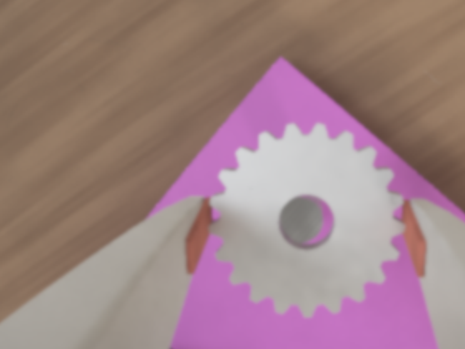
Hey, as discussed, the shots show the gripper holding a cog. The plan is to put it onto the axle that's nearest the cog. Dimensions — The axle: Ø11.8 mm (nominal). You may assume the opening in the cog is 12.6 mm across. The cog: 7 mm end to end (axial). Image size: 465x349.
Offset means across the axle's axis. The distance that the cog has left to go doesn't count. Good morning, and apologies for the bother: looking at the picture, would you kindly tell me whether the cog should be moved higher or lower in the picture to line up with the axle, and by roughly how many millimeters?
Lower, by 2 mm
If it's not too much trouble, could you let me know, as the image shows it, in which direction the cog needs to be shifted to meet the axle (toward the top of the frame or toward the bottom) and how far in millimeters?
Toward the bottom of the frame, 2 mm
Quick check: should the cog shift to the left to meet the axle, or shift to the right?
It should shift to the left.
